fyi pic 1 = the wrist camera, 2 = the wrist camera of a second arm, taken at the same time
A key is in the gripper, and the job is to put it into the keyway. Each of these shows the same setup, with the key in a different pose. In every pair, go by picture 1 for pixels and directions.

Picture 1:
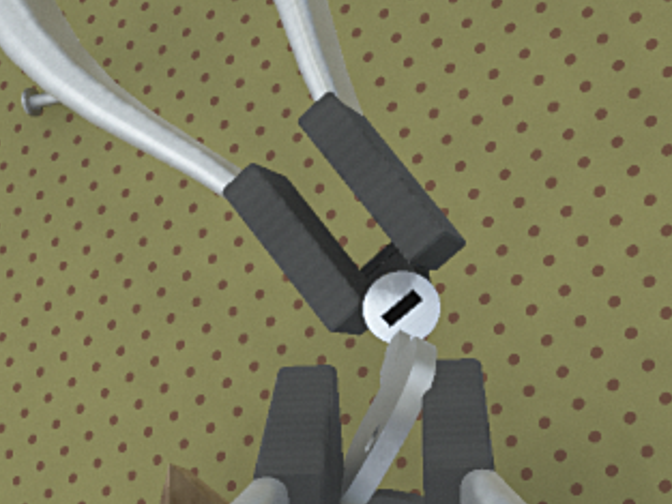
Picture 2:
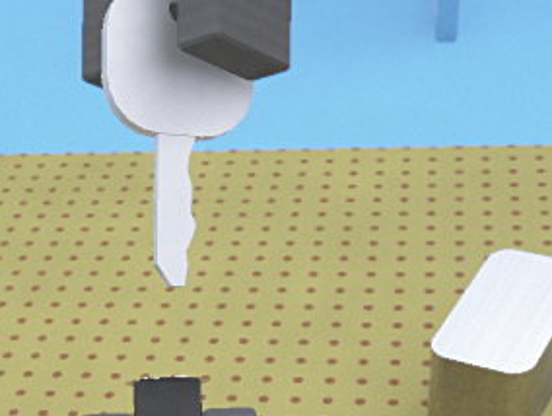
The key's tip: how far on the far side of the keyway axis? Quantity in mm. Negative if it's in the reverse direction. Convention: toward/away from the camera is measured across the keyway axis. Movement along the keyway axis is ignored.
1.1
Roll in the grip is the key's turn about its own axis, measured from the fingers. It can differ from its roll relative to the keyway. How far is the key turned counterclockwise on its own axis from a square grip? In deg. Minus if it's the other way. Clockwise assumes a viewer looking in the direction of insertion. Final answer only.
-31

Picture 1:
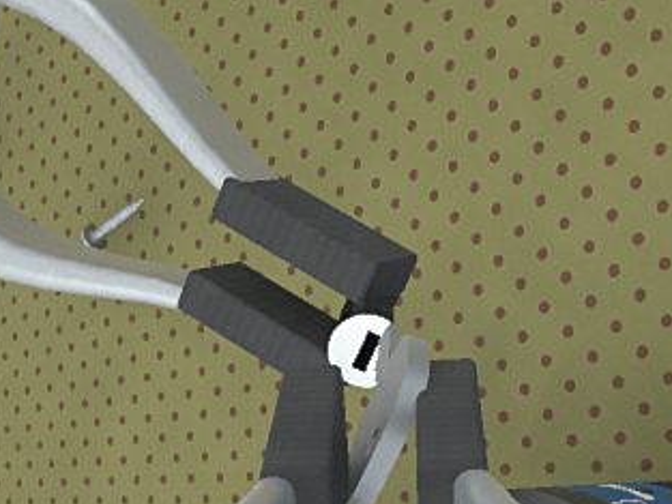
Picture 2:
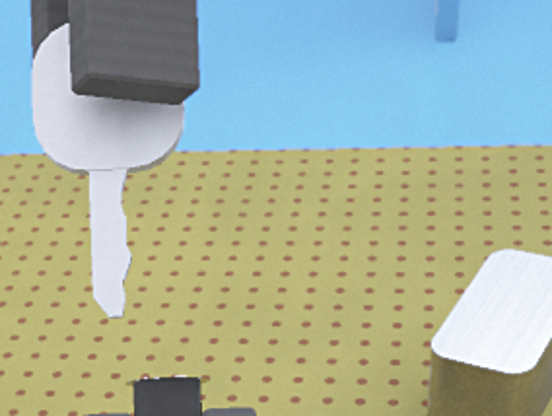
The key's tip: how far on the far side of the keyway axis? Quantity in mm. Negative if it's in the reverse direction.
-6.6
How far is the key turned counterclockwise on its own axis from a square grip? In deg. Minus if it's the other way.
-27
